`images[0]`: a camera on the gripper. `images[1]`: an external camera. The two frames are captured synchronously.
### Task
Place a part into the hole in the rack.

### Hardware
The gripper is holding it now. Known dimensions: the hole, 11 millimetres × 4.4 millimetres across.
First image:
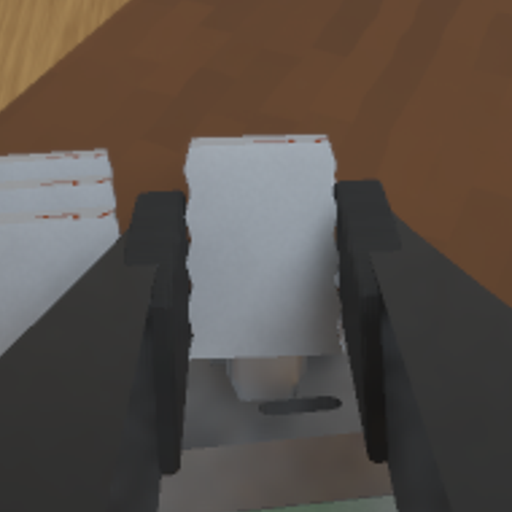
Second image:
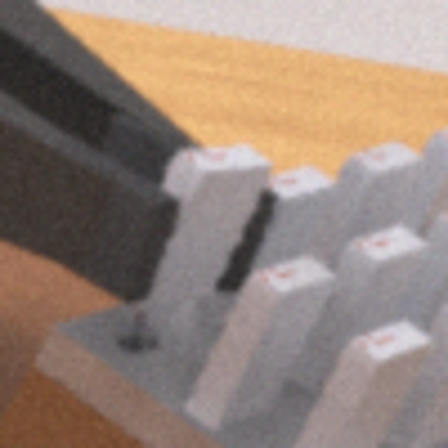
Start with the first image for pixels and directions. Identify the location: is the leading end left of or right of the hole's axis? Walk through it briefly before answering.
Leading end at (266, 396), hole at (300, 405)
Gap along the axis ≈ 2.2 mm
Pushed straight in, it lands at (267, 414)
Its miss has a component of 32.8 px left
Scale that way ≈ 7.82 px/mm
Offset = 32.8 / 7.82 = 4.2 mm
Final answer: Left
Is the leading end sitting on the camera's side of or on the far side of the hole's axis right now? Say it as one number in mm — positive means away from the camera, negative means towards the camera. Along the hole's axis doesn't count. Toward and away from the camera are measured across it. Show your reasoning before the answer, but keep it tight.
The first image: leading end at (266, 396), hole at (300, 405)
The second image: leading end at (148, 320), hole at (136, 342)
Let g be the gap along the axis, d the offset away from the first image's camera, and s the offset to the right in the first image
s ≈ -4.2 mm
In the first image it looks 1.1 mm out along the axis: 0.93 g + 0.37 d = 1.1
In the second image it looks 0.1 mm across the axis (right is positive): 0.85 d - 0.53 s = 0.1
Solving: g = 2.2 mm, d = -2.5 mm
Final answer: -2.5
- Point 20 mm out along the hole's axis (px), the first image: (293, 242)
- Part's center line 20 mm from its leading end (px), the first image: (261, 230)
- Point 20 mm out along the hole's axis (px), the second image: (186, 238)
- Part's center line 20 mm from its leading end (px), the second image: (198, 217)
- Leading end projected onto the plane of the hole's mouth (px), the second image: (142, 332)
